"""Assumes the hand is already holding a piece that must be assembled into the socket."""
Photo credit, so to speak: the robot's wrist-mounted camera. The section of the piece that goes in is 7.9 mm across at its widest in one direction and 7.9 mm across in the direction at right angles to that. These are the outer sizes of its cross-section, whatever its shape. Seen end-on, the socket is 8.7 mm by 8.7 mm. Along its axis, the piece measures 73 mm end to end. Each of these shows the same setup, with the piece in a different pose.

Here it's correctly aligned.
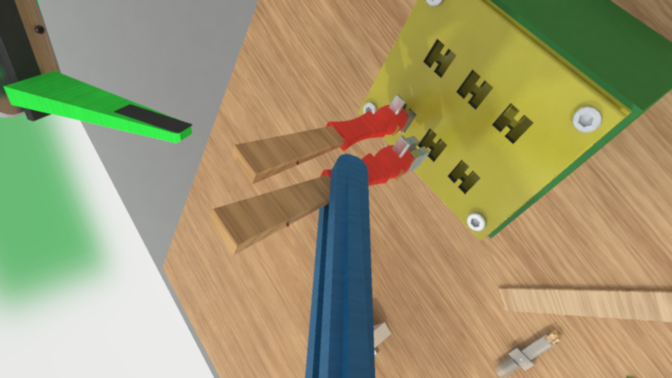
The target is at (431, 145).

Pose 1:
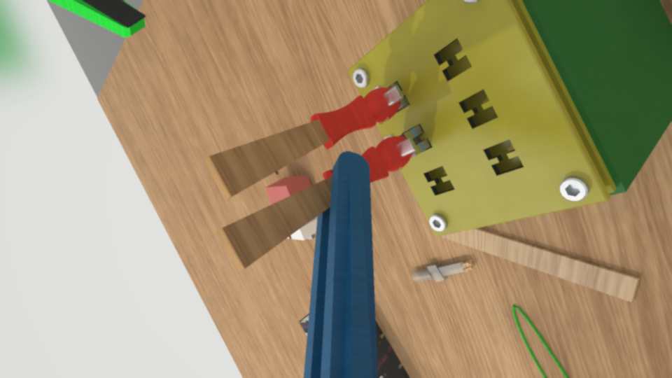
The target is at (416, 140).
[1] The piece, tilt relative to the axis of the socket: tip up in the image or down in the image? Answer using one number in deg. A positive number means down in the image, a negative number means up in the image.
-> 0
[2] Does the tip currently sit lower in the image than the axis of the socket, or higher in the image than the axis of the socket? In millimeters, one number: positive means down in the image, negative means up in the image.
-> 0
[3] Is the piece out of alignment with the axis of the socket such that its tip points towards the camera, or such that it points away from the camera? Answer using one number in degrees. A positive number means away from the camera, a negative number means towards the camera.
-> 0
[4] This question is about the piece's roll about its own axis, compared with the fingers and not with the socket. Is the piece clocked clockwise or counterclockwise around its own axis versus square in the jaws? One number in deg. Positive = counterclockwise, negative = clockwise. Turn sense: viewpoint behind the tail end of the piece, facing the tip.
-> -24
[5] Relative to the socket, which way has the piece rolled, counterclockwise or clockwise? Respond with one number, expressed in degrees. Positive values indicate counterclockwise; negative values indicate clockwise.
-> 0
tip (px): (416, 139)

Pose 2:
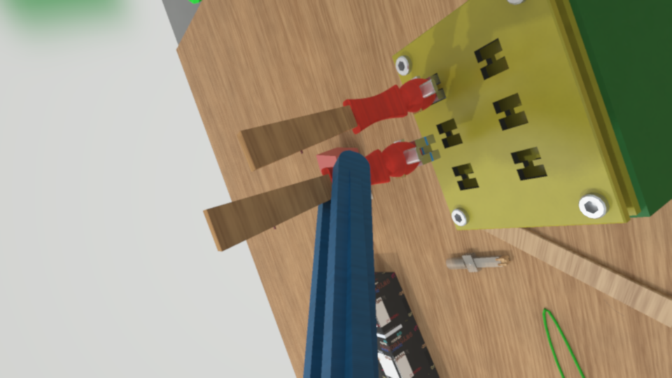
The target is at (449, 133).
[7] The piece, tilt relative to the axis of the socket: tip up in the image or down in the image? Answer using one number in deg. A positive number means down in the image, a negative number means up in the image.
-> 2
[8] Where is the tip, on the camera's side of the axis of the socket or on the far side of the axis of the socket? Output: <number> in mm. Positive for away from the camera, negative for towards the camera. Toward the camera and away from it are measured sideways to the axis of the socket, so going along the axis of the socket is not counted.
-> 0
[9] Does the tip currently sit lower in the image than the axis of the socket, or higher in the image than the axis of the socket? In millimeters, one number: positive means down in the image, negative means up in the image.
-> 2
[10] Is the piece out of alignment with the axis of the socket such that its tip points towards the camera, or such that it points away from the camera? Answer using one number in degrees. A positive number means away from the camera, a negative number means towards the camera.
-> 3
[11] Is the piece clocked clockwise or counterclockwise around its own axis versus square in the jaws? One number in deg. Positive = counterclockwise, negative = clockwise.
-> -30
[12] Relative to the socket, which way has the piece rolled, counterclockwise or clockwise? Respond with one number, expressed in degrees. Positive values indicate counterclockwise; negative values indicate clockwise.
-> -1
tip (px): (428, 148)

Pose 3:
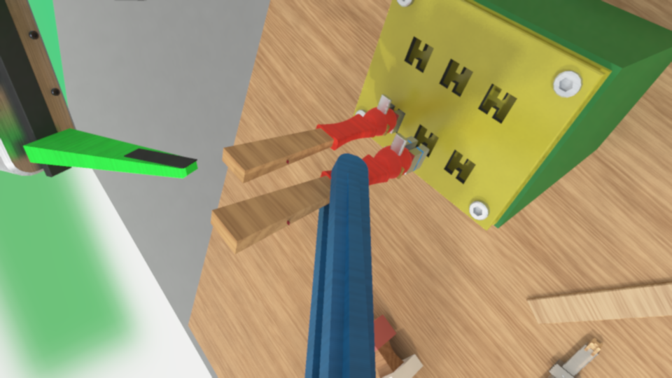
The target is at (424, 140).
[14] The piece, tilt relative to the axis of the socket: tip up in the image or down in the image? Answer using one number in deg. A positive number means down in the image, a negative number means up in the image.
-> 0
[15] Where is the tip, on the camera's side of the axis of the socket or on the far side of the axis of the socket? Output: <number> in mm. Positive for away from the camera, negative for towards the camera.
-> -2
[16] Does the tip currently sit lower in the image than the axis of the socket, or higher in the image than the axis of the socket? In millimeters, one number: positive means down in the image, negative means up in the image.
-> 2
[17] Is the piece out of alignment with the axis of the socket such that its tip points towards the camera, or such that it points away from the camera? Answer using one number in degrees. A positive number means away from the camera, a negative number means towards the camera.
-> 0
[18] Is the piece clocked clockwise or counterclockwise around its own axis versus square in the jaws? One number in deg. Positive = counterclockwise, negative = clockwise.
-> 9
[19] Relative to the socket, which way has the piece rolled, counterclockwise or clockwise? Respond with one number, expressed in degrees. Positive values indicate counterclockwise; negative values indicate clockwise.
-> -1
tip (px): (416, 151)

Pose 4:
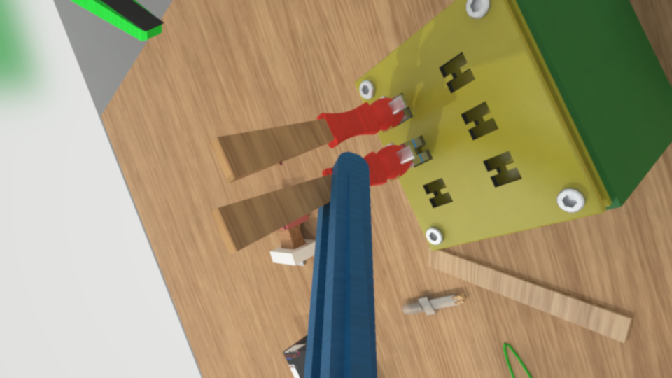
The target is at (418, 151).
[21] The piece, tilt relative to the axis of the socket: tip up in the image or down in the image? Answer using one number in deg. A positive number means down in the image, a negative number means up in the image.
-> 0
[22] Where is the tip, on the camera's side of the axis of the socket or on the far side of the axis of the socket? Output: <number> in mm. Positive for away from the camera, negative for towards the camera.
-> 0
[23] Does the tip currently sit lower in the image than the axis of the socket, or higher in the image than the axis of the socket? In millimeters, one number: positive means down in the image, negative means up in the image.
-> 0
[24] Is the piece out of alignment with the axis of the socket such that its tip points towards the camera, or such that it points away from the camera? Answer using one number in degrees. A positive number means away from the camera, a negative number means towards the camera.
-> 0
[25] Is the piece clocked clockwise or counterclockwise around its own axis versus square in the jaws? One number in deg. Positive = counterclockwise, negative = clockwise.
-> -23
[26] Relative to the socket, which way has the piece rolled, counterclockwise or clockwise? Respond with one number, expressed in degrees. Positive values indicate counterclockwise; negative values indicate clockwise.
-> 0
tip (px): (415, 152)

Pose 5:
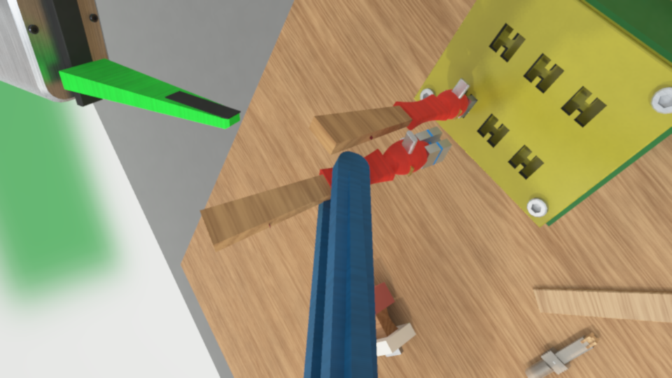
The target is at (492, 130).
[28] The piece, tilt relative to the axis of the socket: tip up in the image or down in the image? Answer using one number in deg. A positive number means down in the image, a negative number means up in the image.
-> -1
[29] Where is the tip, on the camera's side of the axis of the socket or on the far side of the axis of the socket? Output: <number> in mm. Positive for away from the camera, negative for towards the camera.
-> 1
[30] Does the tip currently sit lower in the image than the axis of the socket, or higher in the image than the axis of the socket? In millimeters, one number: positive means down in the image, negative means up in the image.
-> -2
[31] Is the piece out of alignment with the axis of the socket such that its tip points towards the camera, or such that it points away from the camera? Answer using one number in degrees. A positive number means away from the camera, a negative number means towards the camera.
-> -19
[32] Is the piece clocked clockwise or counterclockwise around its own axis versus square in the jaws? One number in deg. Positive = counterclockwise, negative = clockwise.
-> -1
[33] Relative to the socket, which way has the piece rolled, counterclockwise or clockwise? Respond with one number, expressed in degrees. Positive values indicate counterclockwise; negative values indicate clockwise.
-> 0
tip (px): (440, 143)

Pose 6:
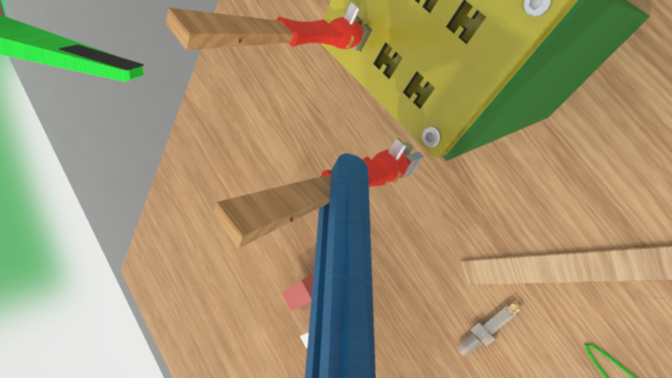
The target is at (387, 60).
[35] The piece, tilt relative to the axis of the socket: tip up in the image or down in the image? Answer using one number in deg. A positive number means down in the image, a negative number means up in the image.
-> 0
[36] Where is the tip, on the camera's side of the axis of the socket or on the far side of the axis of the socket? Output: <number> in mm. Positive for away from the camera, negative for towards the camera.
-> -5
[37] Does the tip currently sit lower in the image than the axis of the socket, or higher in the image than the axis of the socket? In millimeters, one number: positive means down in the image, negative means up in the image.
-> 33
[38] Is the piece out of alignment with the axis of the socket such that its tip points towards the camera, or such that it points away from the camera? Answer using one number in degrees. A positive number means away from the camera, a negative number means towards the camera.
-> 0
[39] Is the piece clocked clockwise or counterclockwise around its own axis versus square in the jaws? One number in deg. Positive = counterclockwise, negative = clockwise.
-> 5
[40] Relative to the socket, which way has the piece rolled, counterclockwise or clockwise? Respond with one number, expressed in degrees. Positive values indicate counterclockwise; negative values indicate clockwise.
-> 5
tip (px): (411, 157)

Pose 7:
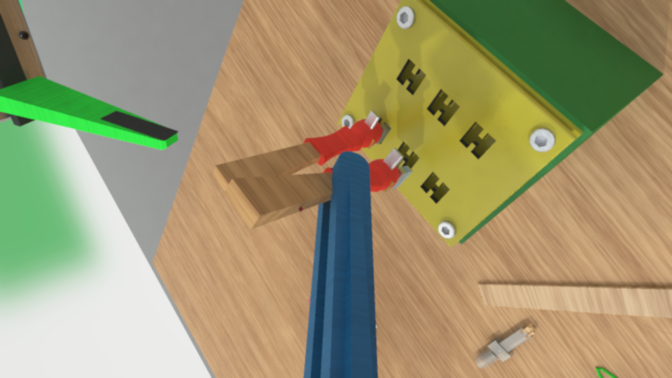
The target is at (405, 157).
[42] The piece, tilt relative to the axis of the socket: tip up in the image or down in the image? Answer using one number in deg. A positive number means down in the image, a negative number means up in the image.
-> 7
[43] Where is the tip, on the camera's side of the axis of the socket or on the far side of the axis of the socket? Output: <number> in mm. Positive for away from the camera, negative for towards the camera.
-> -2
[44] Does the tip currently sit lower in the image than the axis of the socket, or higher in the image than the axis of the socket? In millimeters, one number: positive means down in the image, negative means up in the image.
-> 3
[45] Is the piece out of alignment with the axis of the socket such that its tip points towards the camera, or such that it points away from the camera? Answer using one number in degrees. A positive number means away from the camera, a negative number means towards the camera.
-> 15
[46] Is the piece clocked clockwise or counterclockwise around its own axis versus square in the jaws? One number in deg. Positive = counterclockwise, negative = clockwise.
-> 0
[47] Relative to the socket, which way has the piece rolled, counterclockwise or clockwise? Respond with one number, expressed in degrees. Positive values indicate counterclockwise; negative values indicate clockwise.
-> 1
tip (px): (398, 171)
